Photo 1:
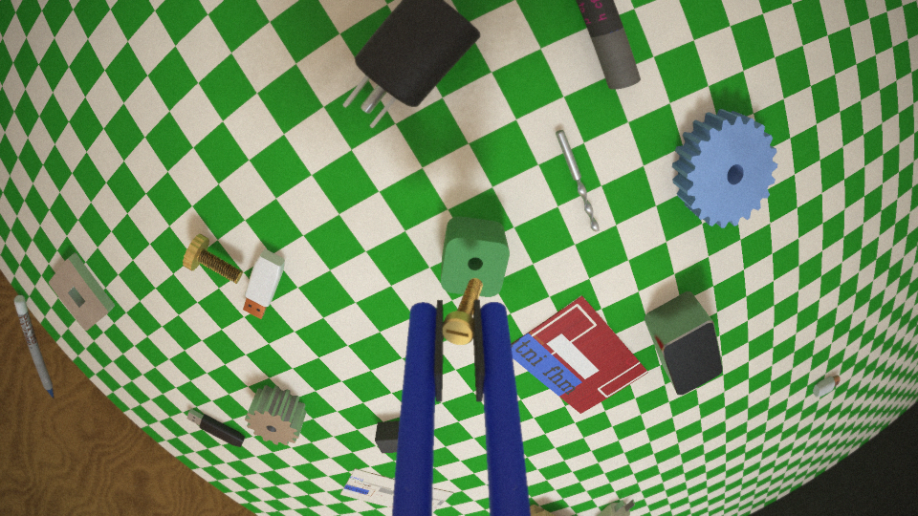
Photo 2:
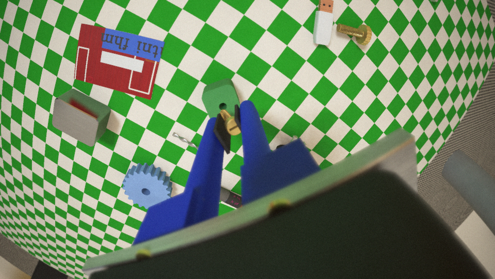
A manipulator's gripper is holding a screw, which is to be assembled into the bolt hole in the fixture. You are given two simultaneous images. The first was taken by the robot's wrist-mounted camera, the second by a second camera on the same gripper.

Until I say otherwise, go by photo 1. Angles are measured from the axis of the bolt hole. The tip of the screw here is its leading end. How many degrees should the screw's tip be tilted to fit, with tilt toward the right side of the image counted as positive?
-14°
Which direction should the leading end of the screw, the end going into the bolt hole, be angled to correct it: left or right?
left
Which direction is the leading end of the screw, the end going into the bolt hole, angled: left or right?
right
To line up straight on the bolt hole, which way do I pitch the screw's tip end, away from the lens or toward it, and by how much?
Toward the lens, 2°
